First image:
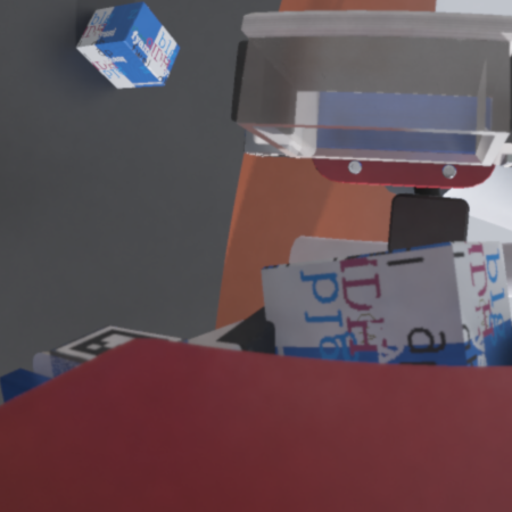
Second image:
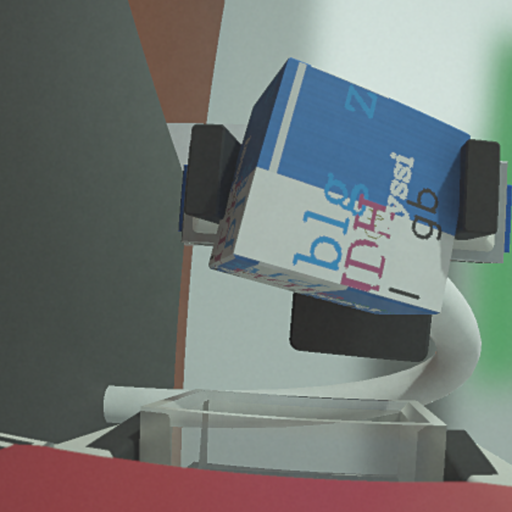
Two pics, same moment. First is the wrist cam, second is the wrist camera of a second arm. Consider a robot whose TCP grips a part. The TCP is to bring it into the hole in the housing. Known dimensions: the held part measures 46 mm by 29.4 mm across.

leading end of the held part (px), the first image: (382, 255)
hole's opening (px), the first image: (379, 146)
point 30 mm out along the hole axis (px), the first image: (371, 275)
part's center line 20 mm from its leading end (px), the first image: (392, 344)
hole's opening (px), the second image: (298, 406)
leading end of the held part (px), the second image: (317, 291)
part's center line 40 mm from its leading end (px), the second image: (355, 128)
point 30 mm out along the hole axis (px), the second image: (305, 266)
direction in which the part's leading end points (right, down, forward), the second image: [-0.22, 0.96, -0.15]
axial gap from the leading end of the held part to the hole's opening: 25.1 mm
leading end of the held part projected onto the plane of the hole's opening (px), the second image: (312, 404)
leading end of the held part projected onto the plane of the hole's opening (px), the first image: (388, 143)
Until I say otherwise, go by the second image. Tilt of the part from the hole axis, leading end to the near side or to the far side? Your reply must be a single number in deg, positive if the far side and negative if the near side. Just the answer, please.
-2
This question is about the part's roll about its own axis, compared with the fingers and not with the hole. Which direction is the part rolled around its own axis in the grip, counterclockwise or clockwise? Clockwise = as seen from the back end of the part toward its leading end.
counterclockwise
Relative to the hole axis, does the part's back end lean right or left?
right
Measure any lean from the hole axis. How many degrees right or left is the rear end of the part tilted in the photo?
10° right.
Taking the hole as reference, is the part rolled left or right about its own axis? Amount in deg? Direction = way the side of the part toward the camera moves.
right, 24°
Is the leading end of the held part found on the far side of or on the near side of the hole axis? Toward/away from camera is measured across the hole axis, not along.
far side
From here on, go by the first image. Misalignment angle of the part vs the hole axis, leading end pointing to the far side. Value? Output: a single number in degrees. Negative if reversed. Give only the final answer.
+4
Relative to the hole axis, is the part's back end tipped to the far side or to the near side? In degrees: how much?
near side, 4°
